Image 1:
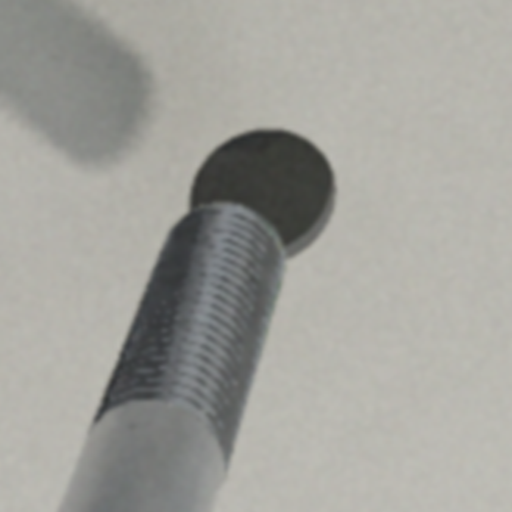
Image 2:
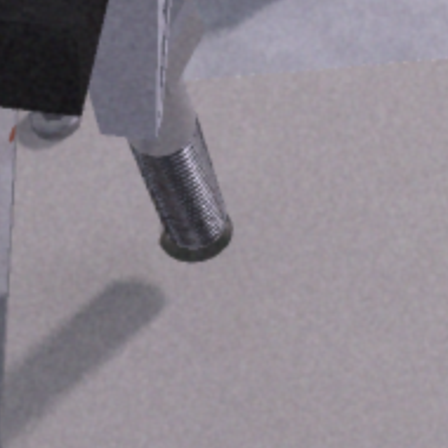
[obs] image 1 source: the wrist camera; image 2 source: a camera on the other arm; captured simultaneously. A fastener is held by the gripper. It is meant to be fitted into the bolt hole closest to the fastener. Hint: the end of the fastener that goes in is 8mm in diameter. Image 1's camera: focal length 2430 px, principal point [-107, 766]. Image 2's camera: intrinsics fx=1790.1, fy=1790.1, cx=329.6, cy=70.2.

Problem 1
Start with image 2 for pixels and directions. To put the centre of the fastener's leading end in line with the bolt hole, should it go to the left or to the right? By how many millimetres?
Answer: 0.2 mm left

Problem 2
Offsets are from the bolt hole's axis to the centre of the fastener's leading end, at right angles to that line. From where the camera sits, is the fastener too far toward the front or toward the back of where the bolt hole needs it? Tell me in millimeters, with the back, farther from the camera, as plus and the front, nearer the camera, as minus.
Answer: -3.3 mm

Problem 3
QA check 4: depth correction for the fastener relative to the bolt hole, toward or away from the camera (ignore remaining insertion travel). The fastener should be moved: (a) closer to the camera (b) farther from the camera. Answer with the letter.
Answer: b

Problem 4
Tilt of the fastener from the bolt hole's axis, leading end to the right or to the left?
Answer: right

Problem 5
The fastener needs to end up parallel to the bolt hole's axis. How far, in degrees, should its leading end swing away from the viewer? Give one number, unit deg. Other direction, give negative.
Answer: -14

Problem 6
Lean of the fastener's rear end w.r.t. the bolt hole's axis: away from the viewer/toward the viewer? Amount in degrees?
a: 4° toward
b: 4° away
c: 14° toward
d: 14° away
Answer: c
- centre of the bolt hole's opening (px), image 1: [262, 198]
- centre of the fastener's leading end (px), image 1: [223, 260]
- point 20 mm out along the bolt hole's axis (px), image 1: [305, 337]
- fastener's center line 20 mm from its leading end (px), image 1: [173, 404]
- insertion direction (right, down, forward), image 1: [0.00, -0.59, 0.81]
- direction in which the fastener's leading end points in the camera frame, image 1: [0.25, -0.57, 0.78]
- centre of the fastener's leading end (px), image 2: [195, 219]
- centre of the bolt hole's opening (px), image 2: [195, 231]
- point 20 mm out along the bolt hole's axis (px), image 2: [178, 130]
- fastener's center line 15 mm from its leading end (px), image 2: [177, 169]
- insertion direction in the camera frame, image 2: [0.04, 0.66, 0.75]
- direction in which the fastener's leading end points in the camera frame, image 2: [0.07, 0.45, 0.89]
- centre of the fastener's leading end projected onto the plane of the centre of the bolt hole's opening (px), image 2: [200, 252]
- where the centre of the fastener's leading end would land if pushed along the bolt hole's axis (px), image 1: [212, 214]

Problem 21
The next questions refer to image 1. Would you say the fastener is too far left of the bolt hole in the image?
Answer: Yes

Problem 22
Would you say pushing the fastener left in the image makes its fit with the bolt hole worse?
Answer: Yes
